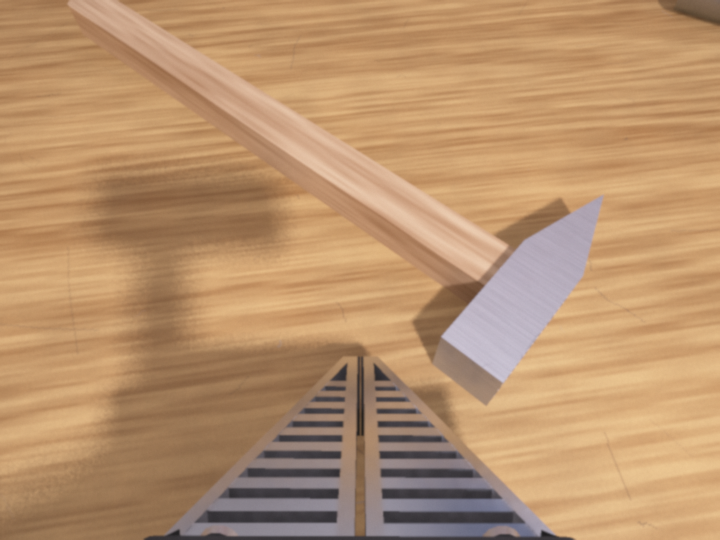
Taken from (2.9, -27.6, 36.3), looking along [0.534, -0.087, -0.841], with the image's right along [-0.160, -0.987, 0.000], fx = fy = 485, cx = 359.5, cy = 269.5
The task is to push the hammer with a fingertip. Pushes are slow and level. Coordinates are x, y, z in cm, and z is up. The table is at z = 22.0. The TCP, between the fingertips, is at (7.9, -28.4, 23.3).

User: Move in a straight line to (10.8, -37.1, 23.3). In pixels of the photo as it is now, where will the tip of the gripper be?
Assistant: (605, 245)

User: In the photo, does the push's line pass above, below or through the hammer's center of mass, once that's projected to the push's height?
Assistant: Below it

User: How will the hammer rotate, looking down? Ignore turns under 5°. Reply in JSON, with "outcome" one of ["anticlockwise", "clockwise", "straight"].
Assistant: {"outcome": "anticlockwise"}

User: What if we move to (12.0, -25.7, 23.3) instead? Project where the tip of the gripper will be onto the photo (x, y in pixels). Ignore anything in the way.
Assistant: (257, 262)

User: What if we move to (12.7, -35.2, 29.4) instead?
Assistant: (604, 47)

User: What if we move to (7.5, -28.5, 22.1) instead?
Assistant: (365, 395)

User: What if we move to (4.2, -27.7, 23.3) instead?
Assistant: (356, 518)
